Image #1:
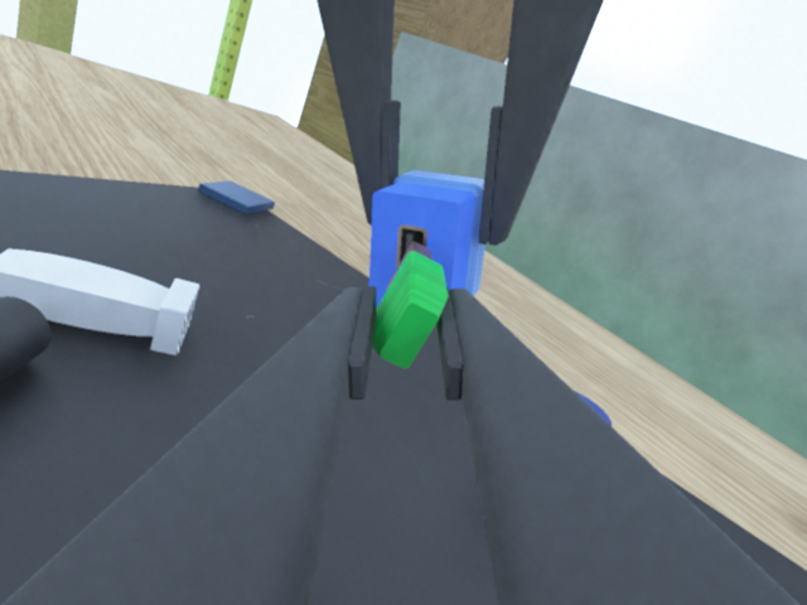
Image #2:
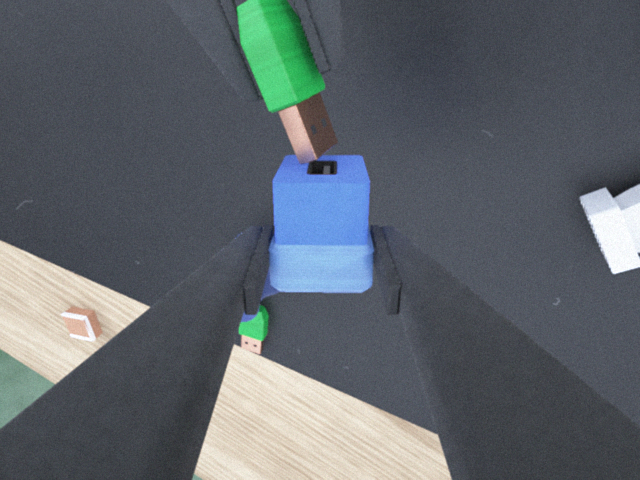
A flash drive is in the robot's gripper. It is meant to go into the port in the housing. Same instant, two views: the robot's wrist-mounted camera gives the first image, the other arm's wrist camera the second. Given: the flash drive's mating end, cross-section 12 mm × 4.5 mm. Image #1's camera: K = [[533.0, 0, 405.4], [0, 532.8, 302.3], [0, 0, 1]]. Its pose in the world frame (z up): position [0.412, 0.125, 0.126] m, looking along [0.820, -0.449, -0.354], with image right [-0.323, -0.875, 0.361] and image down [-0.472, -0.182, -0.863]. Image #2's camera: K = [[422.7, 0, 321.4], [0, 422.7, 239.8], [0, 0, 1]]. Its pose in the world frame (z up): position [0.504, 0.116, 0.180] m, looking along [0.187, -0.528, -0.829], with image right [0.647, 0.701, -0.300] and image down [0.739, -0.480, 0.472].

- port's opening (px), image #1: (410, 258)
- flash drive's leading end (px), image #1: (408, 269)
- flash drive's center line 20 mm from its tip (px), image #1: (408, 306)
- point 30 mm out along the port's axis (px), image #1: (345, 306)
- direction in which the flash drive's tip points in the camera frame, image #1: [0.00, -0.38, 0.92]
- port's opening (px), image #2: (322, 167)
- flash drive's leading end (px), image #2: (319, 153)
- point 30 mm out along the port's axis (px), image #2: (322, 13)
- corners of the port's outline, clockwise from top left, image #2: (312, 161), (333, 161), (333, 174), (309, 174)
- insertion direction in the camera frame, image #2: [0.00, 0.92, 0.39]
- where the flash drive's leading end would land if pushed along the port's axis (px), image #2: (319, 165)
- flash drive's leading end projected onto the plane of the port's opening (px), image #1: (413, 265)
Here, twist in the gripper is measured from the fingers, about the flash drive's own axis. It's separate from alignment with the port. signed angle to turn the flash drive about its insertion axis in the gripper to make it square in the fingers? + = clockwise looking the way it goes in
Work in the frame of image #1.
-28.0°
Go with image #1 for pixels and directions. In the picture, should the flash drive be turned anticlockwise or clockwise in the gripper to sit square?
anticlockwise
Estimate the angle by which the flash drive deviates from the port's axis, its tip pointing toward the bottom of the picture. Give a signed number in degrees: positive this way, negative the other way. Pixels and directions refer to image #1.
-1.3
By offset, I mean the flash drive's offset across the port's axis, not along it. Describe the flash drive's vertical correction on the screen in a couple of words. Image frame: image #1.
Move it up
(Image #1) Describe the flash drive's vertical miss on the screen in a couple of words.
Too far down
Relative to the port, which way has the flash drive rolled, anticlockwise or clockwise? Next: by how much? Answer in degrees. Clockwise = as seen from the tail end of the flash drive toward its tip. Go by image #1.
24.5 degrees clockwise
